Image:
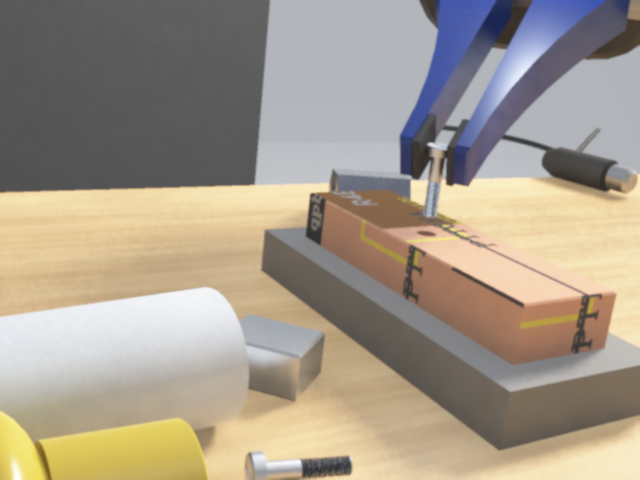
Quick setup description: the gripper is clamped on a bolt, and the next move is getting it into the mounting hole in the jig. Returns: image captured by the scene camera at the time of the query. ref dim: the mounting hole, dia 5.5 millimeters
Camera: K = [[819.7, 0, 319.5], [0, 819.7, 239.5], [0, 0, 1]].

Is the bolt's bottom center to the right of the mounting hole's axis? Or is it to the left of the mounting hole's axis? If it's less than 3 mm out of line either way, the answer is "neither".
neither
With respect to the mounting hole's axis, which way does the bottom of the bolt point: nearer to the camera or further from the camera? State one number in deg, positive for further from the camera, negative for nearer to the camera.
0
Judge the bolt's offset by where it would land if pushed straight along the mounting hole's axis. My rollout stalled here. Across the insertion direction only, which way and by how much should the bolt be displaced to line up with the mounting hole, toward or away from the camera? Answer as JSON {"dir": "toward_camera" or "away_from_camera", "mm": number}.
{"dir": "toward_camera", "mm": 3.6}
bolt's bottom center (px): [429, 215]
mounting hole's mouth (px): [426, 233]
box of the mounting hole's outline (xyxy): [416, 230, 436, 236]
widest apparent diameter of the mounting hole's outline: 20 px
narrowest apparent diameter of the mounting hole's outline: 5 px
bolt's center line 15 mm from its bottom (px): [437, 163]
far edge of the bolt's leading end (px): [429, 214]
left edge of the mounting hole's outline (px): [416, 232]
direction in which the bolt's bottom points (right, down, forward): [-0.10, 0.95, 0.29]
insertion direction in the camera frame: [-0.10, 0.95, 0.29]
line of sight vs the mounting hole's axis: 74 degrees
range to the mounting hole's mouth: 22.8 cm
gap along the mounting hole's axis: 4.2 mm
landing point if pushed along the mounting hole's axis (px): [427, 230]
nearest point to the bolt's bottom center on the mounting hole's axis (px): [428, 219]
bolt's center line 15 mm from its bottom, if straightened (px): [437, 163]
